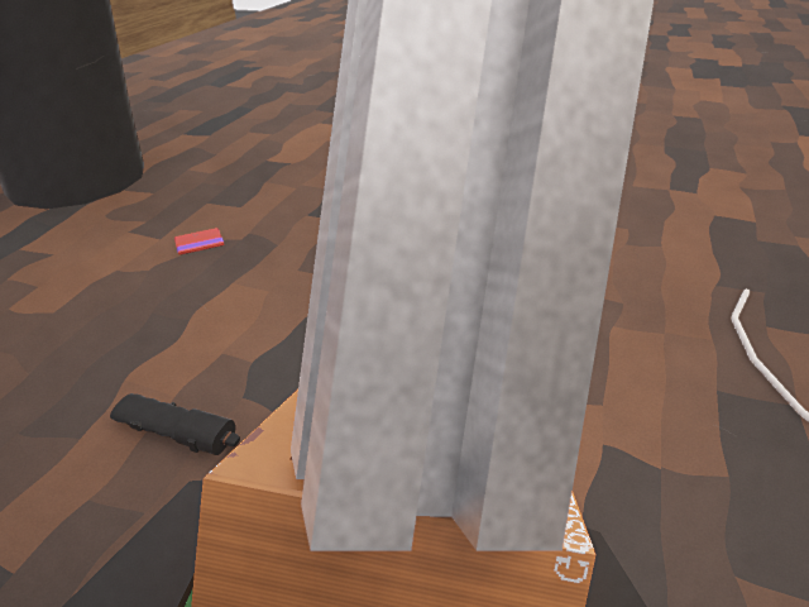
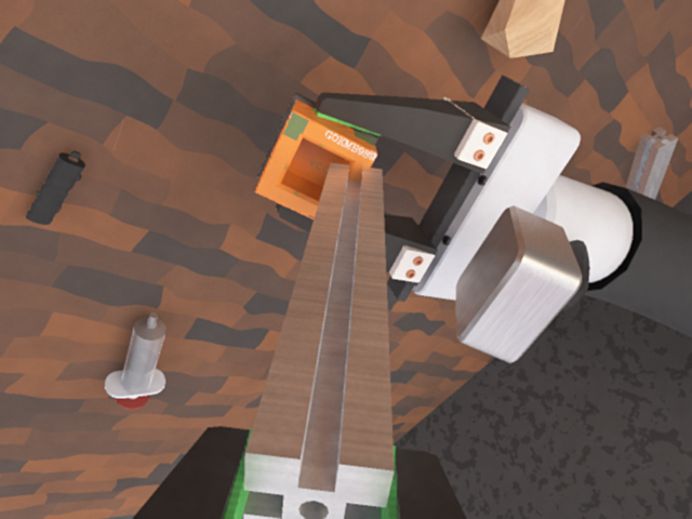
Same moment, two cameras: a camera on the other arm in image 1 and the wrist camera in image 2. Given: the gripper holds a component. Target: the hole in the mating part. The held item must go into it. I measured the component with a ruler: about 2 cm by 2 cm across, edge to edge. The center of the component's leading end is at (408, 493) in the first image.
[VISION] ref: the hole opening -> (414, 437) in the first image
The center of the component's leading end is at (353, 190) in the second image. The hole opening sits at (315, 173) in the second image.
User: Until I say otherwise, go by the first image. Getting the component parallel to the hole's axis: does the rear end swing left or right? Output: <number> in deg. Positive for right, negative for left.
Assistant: 0

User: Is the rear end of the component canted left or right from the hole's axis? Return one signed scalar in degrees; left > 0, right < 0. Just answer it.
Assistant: 0

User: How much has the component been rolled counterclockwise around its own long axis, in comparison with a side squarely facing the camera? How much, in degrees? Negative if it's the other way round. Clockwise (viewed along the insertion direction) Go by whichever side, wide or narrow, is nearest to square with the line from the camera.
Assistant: 19

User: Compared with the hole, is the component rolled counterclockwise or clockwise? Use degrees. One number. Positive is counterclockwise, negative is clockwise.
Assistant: 21

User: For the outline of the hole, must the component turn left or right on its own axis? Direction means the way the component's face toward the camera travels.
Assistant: left

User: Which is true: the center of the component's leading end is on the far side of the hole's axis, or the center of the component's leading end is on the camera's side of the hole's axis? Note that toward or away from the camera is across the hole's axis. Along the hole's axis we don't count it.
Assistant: camera's side

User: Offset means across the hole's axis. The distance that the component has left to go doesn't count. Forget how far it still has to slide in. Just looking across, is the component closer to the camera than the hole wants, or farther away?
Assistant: closer

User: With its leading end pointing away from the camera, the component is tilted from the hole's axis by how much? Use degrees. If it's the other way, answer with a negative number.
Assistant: -5

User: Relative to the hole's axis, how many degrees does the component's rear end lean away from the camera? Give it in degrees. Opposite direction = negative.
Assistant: 5
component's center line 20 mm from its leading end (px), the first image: (440, 276)
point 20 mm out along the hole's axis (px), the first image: (438, 272)
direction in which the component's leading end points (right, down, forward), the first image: [-0.14, 0.99, 0.07]
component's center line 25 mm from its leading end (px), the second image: (350, 214)
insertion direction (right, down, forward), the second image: [-0.02, -0.48, 0.88]
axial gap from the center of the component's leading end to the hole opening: 1.1 mm
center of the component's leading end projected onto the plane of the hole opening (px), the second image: (353, 189)
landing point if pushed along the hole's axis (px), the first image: (406, 504)

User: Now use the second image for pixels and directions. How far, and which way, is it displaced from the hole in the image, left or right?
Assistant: 14.9 mm right

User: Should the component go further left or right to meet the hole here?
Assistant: left
